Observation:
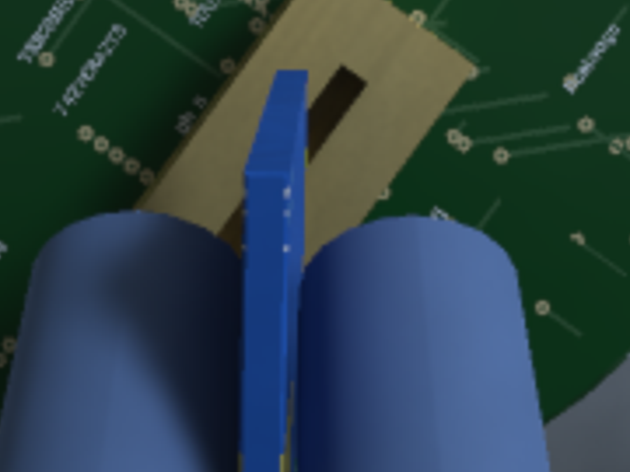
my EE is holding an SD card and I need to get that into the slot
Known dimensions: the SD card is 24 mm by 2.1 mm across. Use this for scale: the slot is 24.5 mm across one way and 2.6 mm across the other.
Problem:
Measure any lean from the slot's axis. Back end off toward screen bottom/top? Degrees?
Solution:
Toward screen bottom, 1.6°
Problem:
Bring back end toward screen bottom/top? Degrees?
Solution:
Toward screen top, 1.6°
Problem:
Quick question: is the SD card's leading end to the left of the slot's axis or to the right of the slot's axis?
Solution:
right
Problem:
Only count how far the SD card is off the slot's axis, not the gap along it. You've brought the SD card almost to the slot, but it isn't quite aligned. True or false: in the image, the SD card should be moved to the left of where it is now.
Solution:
True
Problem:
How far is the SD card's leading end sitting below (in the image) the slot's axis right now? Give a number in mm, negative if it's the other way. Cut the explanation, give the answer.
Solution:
+0.3
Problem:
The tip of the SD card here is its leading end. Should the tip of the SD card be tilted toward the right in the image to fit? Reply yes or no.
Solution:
no
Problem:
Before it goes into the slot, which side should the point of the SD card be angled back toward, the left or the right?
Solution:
It should be angled back toward the left.
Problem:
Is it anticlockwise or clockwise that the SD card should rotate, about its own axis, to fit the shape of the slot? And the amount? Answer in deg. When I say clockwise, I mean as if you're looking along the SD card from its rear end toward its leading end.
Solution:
34.8° clockwise
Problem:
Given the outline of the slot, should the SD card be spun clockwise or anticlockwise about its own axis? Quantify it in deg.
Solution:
34.8° clockwise
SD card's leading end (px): (289,238)
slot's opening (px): (263,198)
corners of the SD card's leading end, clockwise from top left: (277,68), (307,69), (300,404), (271,404)
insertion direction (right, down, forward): [-0.01, -0.04, 1.00]
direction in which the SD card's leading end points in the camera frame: [0.03, -0.07, 1.00]
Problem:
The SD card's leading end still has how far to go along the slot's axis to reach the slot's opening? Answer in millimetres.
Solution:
Can't tell exactly from nearly end-on: probably 3 to 14 mm. A look from the side would settle it.
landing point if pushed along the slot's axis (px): (288,202)
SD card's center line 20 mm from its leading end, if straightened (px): (290,328)
